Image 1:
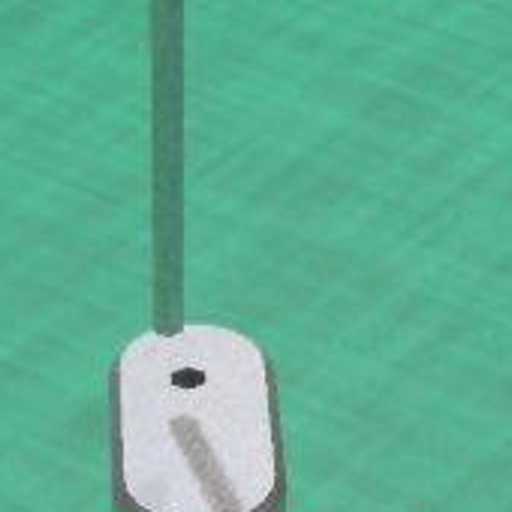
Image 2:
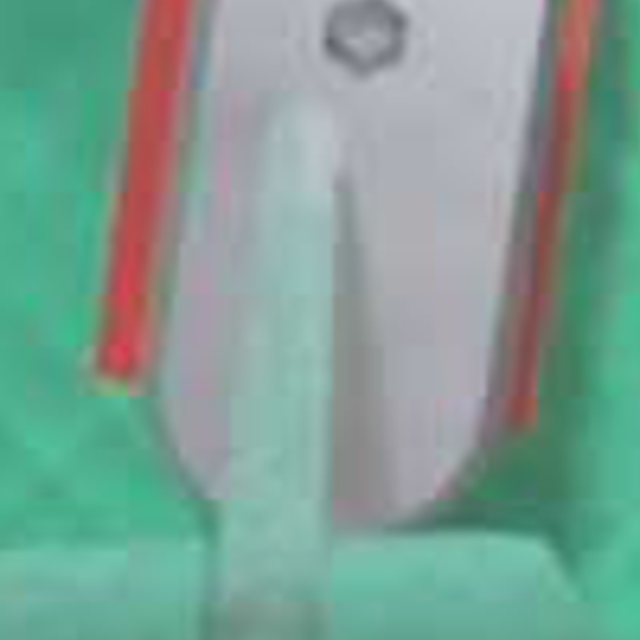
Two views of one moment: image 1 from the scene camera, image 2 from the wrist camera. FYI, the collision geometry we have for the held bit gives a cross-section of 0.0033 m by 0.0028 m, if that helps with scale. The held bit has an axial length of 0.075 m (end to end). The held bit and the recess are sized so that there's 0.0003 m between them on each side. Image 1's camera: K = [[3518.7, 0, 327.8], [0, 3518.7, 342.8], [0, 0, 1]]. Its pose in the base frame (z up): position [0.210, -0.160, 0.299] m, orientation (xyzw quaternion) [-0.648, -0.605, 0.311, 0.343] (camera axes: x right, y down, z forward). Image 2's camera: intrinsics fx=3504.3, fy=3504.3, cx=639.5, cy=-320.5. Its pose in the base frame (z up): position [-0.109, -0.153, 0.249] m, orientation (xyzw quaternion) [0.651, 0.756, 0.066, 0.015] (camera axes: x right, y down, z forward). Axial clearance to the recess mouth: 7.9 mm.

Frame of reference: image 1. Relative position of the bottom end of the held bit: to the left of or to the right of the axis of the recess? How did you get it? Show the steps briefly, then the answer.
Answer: Tip at [167, 329], recess at [188, 378]
Gap along the axis ≈ 7.9 mm
Pushed straight in, it lands at [169, 395]
Its miss has a component of 19.3 px to the left
Scale that way ≈ 10.12 px/mm
Offset = 19.3 / 10.12 = 1.9 mm
Answer: left

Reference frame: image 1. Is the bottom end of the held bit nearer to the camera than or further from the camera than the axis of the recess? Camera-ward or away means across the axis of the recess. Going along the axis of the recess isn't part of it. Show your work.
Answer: Image 1: tip at [167, 329], recess at [188, 378]
Image 2: tip at [306, 135], recess at [365, 34]
Let g be the gap along the axis, d the offset away from image 1's camera, and s the offset to the right in image 1
s ≈ -1.9 mm
In image 1 it looks 4.7 mm out along the axis: 0.81 g + 0.58 d = 4.7
In image 2 it looks 4.4 mm out along the axis: 0.22 g - 0.97 d + 0.11 s = 4.4
Solving: g = 7.9 mm, d = -3.0 mm
Answer: nearer

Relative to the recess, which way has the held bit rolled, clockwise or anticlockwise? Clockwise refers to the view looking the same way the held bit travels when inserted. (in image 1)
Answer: anticlockwise

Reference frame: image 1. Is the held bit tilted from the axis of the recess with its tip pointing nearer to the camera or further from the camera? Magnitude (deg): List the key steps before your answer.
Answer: If it were straight, the held bit would be seen about 55° from end-on
It's seen about 56° from end-on
Its back end leans 56 - 55 = 1° further from the camera, so its tip points nearer to the camera
Answer: nearer, 1°

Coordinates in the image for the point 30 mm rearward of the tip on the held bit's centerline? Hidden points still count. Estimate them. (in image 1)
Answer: [166, 59]

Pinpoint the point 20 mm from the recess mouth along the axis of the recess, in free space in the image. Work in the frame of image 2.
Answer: [358, 148]

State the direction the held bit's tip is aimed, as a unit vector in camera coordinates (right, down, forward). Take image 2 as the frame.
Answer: [-0.08, -0.10, 0.99]

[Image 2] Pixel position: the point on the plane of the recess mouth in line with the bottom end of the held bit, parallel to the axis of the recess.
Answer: [311, 91]

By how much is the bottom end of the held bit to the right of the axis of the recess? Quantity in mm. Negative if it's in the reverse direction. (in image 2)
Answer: -2.4
